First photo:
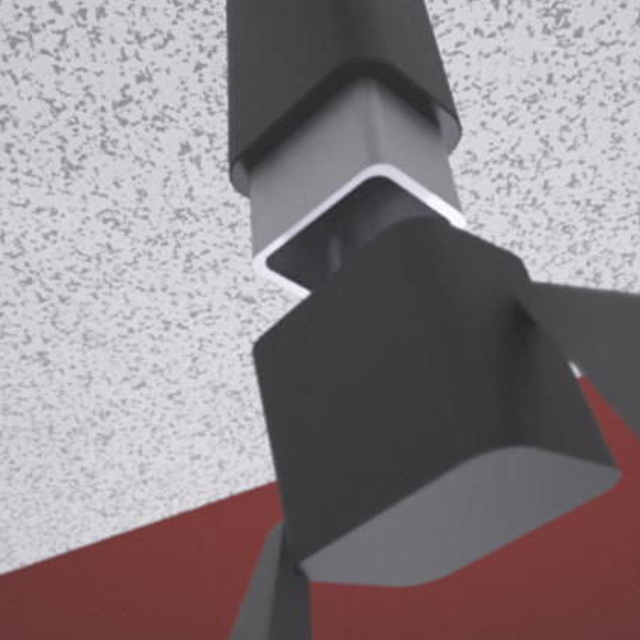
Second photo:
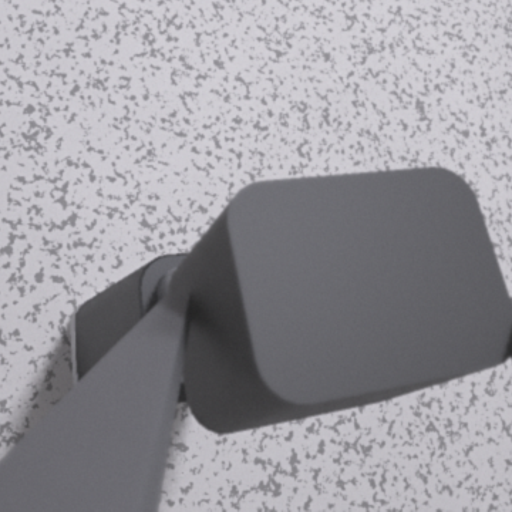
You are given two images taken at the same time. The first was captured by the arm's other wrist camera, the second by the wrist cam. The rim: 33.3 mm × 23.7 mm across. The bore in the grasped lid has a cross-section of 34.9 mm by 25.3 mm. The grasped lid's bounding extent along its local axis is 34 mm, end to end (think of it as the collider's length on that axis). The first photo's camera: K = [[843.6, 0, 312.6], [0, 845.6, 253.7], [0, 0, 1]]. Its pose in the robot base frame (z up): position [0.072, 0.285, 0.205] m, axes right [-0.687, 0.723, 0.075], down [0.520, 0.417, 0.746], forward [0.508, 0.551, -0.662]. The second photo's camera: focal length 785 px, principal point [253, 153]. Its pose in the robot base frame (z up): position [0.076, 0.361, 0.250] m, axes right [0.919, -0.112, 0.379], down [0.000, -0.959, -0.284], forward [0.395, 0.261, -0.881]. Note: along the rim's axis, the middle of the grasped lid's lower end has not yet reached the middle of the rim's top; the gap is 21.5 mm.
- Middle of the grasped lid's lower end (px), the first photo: [386, 310]
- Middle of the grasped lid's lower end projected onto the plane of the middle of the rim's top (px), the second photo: [240, 339]
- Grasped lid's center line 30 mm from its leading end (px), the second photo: [365, 281]
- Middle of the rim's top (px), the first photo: [357, 245]

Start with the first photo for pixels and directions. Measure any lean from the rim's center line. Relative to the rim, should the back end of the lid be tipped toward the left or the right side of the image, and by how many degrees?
Toward the left side, 7 degrees

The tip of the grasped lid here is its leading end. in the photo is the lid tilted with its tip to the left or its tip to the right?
left
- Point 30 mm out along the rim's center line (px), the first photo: [378, 391]

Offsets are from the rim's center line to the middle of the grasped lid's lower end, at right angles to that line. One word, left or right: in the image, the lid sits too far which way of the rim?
right
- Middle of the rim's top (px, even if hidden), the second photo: [273, 309]
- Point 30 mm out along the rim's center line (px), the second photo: [347, 289]
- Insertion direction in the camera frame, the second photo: [-0.38, 0.28, 0.88]

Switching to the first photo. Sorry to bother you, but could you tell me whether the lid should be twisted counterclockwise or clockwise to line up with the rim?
Clockwise

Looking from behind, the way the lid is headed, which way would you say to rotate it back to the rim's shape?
Clockwise.
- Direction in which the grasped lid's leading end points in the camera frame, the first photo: [-0.21, -0.77, 0.61]

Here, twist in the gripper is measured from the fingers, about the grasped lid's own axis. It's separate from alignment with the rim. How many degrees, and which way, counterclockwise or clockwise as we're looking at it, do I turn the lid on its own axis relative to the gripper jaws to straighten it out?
13 degrees clockwise

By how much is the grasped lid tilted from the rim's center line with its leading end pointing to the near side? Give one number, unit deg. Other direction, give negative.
+4

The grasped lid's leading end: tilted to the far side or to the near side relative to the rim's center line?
Near side
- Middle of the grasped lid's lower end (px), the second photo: [287, 330]
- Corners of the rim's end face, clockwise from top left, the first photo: [243, 266], [380, 157], [473, 223], [338, 316]

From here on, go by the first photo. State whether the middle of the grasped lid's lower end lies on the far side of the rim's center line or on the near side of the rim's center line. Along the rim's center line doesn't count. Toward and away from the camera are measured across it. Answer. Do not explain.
Near side
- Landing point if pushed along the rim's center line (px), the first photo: [369, 207]
